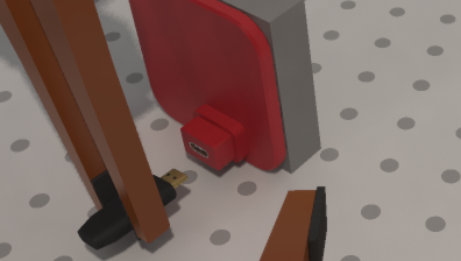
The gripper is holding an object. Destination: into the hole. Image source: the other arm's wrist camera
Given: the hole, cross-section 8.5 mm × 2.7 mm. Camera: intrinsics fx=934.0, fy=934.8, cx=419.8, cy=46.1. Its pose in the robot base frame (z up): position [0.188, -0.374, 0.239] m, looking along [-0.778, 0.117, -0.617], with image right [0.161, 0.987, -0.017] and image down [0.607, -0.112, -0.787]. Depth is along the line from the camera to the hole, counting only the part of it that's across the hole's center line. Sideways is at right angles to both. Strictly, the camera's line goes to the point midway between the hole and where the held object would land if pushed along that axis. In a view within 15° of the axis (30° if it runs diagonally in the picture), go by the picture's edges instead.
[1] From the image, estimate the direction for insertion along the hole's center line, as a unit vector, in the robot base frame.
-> [-0.70, 0.72, 0.00]

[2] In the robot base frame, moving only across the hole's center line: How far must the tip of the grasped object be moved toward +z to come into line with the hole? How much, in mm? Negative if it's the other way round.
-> -1.3
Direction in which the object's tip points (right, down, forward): [0.64, -0.48, 0.60]

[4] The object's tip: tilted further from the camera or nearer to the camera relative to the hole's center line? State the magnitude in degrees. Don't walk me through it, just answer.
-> Nearer, 2.0°

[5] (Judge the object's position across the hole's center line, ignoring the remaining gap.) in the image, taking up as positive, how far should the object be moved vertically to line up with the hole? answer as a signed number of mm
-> +2.5 mm
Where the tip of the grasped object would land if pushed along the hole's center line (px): (207, 152)
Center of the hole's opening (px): (199, 149)
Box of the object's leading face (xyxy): [173, 168, 188, 179]

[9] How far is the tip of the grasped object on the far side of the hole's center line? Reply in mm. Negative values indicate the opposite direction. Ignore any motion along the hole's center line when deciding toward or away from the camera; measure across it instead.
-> -3.9

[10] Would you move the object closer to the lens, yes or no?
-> No
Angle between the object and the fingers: 90.0°

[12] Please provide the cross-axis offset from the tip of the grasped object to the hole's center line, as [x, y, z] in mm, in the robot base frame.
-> [-3.2, -3.1, -1.3]

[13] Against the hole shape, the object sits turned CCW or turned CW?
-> CCW

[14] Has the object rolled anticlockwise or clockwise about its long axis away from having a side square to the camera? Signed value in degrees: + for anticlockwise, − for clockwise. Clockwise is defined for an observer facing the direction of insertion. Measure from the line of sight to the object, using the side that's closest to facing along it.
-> -35.0
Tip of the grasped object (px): (180, 173)
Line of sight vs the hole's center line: 65.4°
